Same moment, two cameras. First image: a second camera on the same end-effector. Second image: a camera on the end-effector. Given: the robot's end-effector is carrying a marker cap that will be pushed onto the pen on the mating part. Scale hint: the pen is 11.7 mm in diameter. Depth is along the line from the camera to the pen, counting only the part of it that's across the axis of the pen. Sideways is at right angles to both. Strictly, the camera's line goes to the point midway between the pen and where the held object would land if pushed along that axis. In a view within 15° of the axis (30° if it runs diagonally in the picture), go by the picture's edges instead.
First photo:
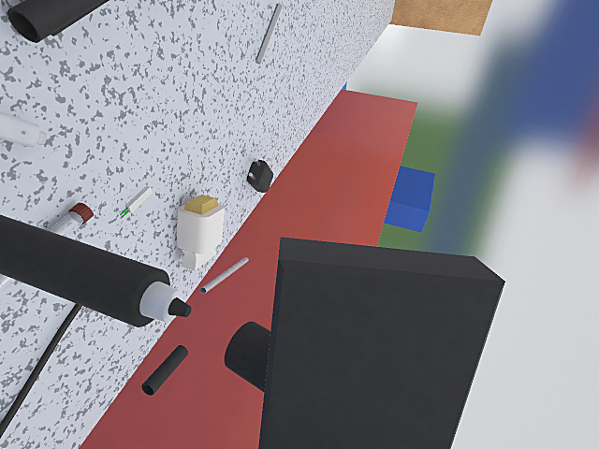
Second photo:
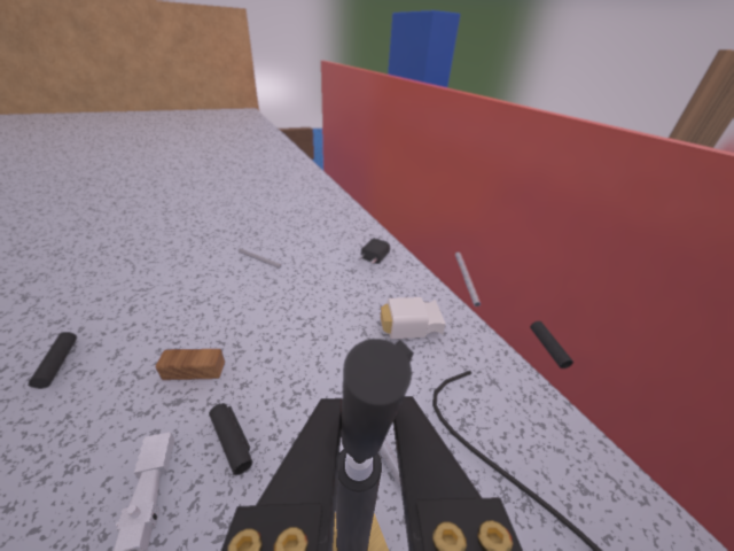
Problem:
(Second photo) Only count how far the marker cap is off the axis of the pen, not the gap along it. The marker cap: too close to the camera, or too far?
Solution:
Too close
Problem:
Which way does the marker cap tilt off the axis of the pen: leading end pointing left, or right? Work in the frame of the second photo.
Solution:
left
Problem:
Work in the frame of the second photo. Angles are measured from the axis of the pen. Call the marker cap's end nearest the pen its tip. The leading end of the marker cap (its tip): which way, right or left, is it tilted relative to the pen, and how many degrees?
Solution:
Left, 2°
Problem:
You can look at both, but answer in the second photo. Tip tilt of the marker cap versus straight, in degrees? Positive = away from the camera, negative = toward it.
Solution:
+14°
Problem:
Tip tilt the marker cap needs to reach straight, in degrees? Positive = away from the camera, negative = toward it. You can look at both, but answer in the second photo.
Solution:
-14°
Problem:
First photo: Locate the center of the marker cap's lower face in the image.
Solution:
(240, 343)
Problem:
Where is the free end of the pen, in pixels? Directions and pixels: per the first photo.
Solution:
(188, 311)
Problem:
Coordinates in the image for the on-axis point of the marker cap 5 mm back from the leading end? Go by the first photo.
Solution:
(254, 352)
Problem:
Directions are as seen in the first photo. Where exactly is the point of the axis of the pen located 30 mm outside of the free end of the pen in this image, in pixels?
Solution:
(275, 343)
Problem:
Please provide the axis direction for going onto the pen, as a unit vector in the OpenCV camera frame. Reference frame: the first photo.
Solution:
[-0.94, -0.26, 0.23]
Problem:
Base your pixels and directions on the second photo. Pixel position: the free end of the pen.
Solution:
(360, 449)
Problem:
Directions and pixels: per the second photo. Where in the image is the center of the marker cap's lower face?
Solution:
(362, 436)
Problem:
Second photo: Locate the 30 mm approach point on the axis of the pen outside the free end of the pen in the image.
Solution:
(363, 406)
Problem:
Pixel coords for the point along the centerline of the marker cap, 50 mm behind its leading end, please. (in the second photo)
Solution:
(375, 377)
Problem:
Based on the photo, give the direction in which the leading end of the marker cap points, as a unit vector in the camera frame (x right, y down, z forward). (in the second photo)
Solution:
[-0.07, 0.64, 0.77]
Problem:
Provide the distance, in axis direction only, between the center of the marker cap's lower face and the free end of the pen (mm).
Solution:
21 mm
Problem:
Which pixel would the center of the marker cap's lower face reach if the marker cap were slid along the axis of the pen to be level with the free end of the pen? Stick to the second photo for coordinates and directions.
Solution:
(359, 465)
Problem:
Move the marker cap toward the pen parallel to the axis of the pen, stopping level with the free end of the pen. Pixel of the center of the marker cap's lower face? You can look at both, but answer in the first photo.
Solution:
(177, 320)
